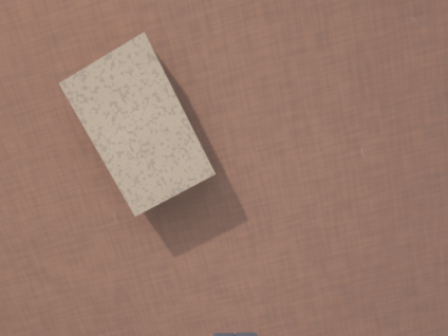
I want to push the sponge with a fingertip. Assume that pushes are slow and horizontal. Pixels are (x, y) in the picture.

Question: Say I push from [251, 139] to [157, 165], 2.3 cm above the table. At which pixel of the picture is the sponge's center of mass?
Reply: [142, 131]

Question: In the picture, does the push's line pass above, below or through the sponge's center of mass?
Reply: Below it

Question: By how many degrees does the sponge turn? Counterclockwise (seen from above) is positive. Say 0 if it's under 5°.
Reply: -31
